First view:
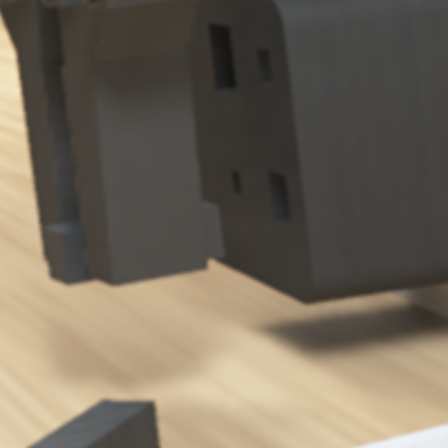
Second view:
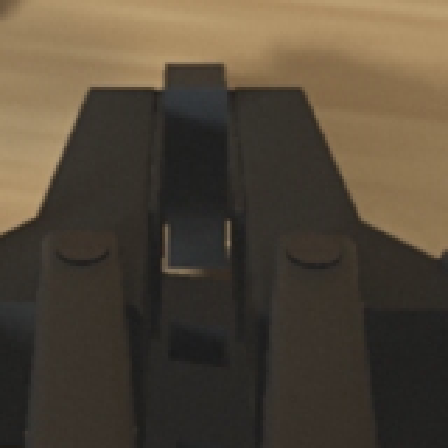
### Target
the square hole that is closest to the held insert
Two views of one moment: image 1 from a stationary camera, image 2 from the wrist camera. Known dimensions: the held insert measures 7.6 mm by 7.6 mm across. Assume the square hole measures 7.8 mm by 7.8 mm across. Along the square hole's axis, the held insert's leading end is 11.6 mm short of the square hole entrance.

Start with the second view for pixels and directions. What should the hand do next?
Tilt the held insert's tail end 7.3 degrees to the right, pivoting on its tip. Shift the held insert 2 mm to the right and 2 mm nearer to the camera. Then slide it straight in.
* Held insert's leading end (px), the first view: (210, 228)
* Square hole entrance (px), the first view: (279, 198)
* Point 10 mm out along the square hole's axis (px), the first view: (215, 208)
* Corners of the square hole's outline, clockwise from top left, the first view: (267, 170), (285, 175), (291, 228), (273, 221)
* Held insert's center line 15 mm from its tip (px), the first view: (116, 245)
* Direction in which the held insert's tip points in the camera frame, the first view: [0.95, -0.11, 0.30]
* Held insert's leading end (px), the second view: (197, 252)
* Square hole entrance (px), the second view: (198, 343)
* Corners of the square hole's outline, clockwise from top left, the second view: (169, 320), (227, 328), (229, 368), (168, 360)
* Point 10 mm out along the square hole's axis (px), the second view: (207, 276)
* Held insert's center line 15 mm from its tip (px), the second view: (195, 145)
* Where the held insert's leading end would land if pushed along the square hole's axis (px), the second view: (187, 329)
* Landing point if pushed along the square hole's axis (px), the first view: (284, 217)
